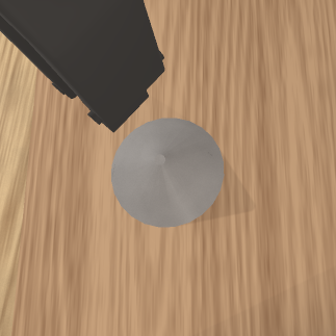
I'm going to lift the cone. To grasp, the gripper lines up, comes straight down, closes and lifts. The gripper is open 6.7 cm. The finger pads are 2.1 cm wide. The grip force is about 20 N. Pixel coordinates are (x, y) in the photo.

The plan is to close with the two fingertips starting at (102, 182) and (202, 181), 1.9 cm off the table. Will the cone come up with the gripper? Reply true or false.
false
